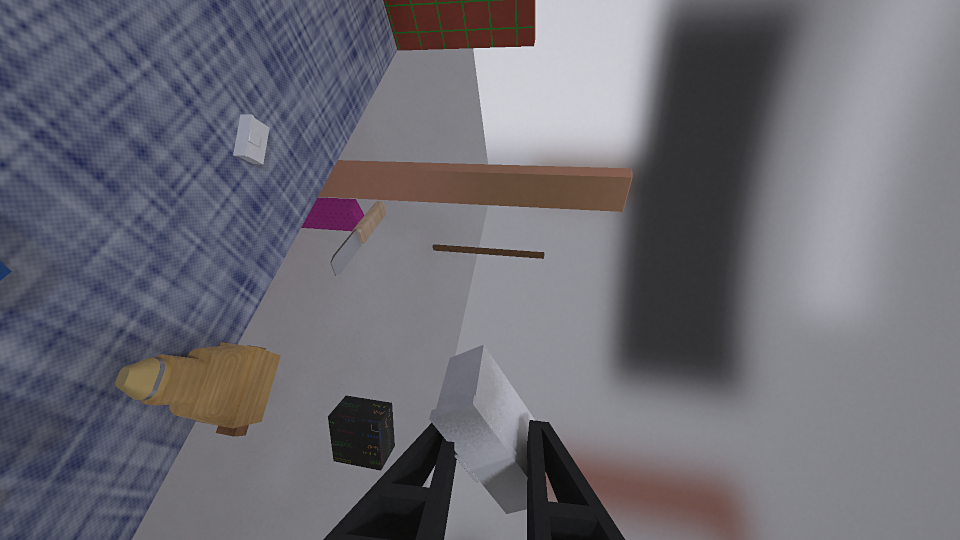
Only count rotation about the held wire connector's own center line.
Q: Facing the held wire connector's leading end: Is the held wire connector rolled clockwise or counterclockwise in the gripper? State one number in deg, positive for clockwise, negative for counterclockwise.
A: +32

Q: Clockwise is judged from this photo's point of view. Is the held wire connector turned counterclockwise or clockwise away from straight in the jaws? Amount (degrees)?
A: Counterclockwise, 32°

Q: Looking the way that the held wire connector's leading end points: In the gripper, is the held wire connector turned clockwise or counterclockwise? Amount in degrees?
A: Counterclockwise, 32°
